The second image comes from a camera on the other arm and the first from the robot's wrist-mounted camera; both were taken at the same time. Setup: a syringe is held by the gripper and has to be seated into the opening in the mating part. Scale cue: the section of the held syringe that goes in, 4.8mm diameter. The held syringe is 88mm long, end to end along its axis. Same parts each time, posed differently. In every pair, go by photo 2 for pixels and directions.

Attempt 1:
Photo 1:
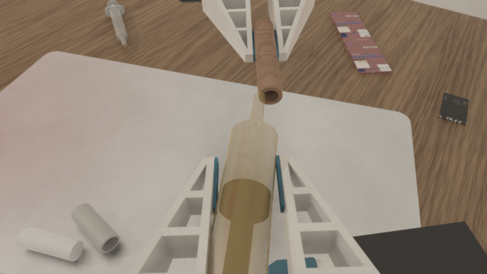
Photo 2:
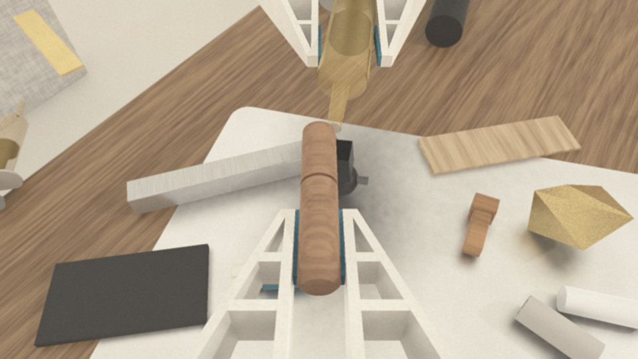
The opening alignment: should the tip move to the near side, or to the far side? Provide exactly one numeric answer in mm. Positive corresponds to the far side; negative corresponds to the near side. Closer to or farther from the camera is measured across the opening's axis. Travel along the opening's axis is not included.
+1.3
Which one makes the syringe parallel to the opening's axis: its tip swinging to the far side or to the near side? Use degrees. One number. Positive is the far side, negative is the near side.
-3
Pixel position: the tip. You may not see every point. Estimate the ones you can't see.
[333, 128]

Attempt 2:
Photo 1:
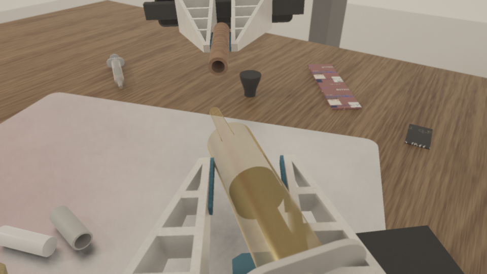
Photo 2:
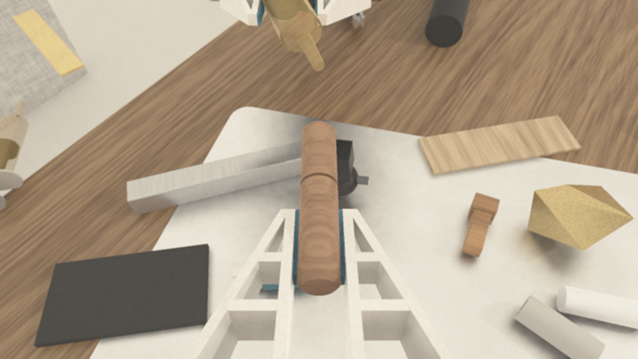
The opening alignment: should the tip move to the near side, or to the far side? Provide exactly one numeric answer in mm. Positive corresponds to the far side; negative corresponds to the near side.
-1.5
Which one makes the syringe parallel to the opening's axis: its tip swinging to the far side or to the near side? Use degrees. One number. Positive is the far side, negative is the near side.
-2
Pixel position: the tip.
[319, 66]

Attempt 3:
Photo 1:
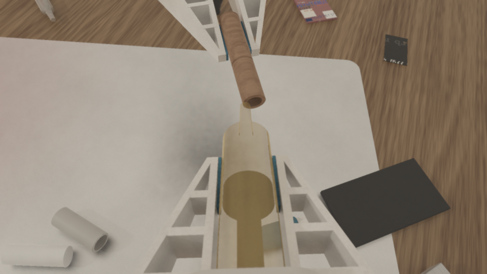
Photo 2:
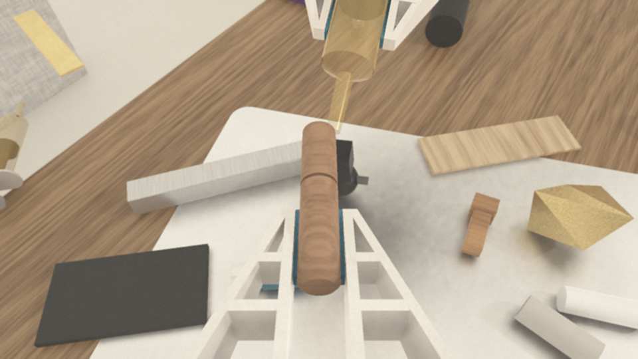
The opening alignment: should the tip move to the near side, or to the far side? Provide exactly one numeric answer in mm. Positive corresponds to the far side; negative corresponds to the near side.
-0.2
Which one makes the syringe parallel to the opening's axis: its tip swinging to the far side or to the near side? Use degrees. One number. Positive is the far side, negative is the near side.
-24
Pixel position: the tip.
[333, 131]
